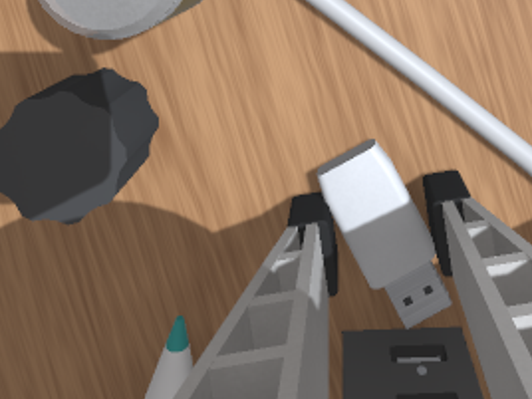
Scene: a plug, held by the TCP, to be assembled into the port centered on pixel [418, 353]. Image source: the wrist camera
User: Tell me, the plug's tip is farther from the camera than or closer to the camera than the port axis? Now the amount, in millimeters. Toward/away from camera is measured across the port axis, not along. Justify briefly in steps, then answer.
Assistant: Tip at (428, 311), port at (418, 353)
Gap along the axis ≈ 6.6 mm
Pushed straight in, it lands at (428, 339)
Its miss has a component of 14.3 px farther from the camera
Scale that way ≈ 3.12 px/mm
Offset = 14.3 / 3.12 = 4.6 mm
Answer: Farther, 4.6 mm
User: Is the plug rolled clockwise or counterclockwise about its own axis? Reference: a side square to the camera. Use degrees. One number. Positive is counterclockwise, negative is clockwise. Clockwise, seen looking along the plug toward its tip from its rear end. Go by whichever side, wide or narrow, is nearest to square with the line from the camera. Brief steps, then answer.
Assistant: Across its tip, its midline runs from (405, 324) to (450, 299)
Square to the camera, that would run from (406, 326) to (449, 296)
So it's rolled about 9° clockwise
Answer: -9
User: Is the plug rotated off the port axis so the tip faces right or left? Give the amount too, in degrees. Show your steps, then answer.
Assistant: Tip at (428, 311)
30 mm back along its center line: (367, 197)
If it were straight, that would be at (426, 184)
The difference has a component of 59.0 px left
At about 4.3 px/mm, that's 59.0 / 4.3 = 13.7 mm
Its rear end leans asin(13.7 / 30) = 27° that way, so its tip points right
Answer: Right, 27°
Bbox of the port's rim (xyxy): [389, 344, 448, 362]
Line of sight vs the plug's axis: 59°
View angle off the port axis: 54°
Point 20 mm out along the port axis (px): (417, 265)
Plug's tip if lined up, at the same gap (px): (418, 324)
